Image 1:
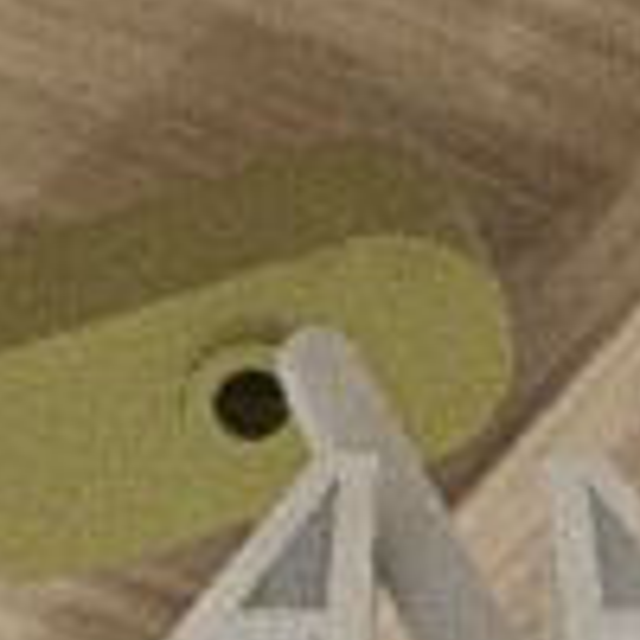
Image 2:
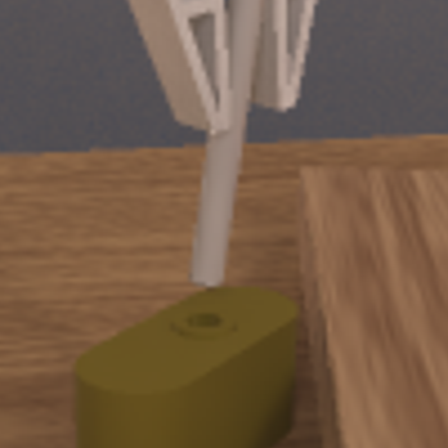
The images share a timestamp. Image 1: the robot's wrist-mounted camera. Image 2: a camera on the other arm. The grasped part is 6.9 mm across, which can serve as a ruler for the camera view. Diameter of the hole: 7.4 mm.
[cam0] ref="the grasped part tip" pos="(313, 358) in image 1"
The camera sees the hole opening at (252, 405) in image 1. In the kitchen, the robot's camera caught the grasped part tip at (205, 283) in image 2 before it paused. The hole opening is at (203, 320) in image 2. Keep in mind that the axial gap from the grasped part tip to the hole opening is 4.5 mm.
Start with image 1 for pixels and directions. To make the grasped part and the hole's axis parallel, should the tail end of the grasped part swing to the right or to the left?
left

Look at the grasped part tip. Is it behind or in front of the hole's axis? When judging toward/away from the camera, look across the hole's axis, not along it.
in front

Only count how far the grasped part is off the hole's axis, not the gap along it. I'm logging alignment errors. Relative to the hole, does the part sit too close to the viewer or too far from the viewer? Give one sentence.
It sits too close to the viewer.
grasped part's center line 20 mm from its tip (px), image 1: (368, 461)
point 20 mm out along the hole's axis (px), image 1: (265, 510)
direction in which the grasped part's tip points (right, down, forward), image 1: [-0.26, -0.42, 0.87]
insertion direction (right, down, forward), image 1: [-0.12, -0.43, 0.89]
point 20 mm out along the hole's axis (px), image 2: (205, 224)
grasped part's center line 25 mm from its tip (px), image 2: (222, 163)
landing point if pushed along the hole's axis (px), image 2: (204, 304)
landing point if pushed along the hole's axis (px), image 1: (310, 337)

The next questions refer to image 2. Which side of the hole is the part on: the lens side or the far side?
the far side

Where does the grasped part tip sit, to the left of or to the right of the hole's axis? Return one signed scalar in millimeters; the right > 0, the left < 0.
+0.1
